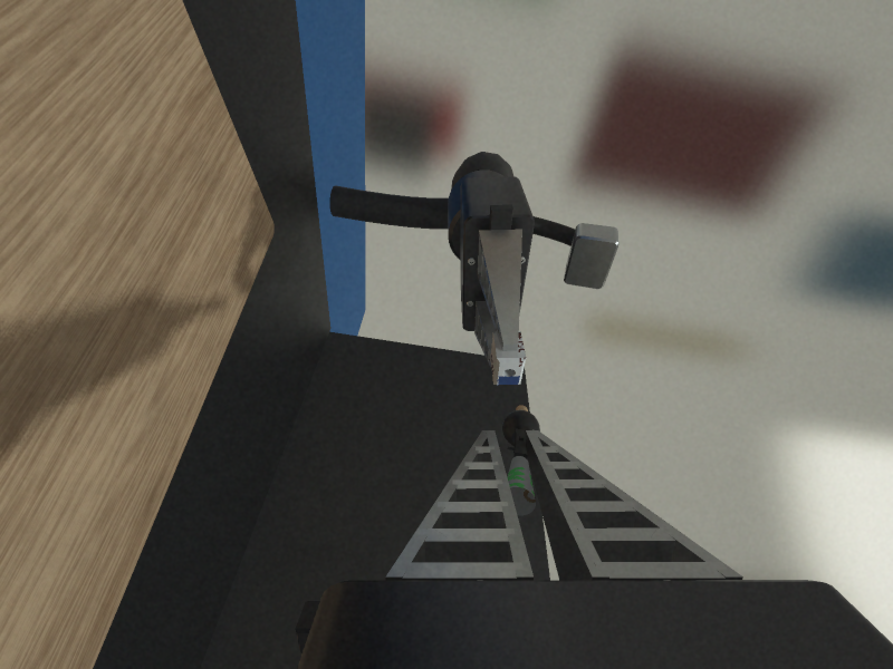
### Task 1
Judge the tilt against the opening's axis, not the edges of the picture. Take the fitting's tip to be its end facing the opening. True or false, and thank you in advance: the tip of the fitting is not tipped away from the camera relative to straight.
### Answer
False
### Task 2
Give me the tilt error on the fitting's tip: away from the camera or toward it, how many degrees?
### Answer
Away from the camera, 33°
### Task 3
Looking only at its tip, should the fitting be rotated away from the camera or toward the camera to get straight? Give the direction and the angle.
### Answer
Toward the camera, 33°
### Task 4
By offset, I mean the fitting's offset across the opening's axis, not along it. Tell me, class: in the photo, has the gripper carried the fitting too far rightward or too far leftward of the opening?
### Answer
It has carried it too far rightward.
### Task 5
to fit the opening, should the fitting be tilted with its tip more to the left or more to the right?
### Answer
left
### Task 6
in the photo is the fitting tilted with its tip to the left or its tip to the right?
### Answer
right
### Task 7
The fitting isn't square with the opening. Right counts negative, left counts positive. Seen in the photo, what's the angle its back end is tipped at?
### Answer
6°
